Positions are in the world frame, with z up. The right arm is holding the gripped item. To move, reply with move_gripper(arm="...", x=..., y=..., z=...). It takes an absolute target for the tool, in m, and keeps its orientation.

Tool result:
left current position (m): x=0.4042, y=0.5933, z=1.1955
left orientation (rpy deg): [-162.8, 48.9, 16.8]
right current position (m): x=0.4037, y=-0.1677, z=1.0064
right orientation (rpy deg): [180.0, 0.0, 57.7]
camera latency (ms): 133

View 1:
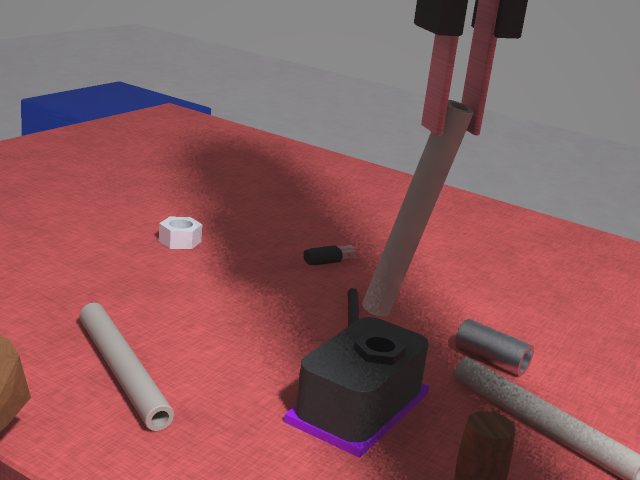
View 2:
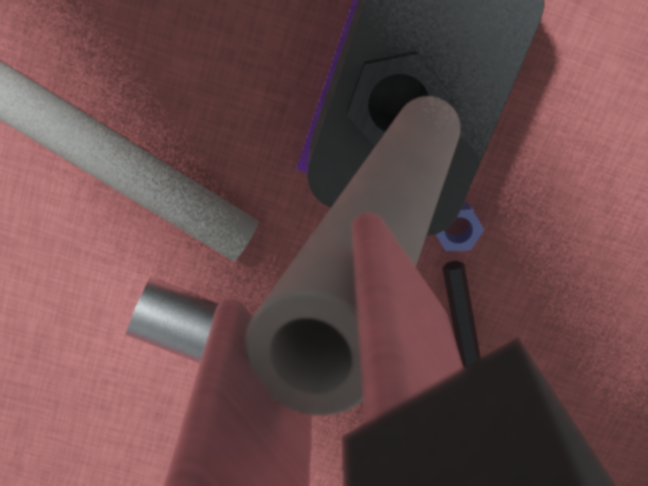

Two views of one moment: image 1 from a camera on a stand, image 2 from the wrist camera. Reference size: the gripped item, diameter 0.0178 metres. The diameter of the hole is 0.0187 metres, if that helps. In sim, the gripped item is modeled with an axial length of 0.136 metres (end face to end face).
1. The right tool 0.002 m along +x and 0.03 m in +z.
move_gripper(arm="right", x=0.4057, y=-0.1677, z=1.0364)
